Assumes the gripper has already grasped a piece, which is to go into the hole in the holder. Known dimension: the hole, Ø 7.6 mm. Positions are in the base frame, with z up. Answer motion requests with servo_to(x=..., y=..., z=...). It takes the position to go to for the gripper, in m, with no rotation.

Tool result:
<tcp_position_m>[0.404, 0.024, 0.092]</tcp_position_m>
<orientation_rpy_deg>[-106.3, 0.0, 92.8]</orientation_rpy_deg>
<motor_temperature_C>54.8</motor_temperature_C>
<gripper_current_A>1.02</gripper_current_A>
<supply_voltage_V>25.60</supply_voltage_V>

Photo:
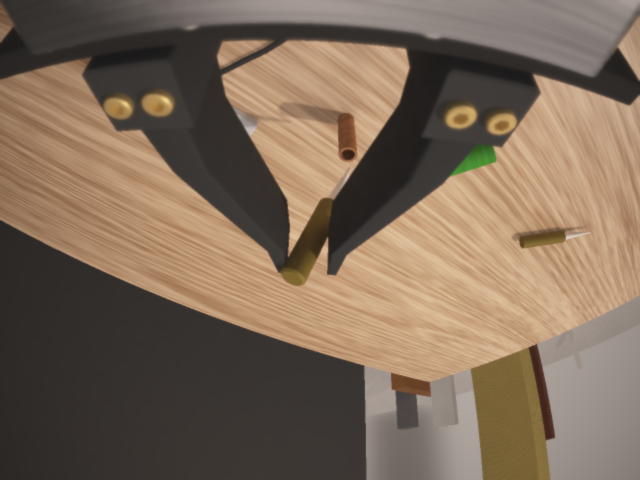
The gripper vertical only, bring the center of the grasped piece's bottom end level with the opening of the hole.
servo_to(x=0.404, y=0.024, z=0.092)
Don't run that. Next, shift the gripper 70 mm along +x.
servo_to(x=0.474, y=0.024, z=0.092)
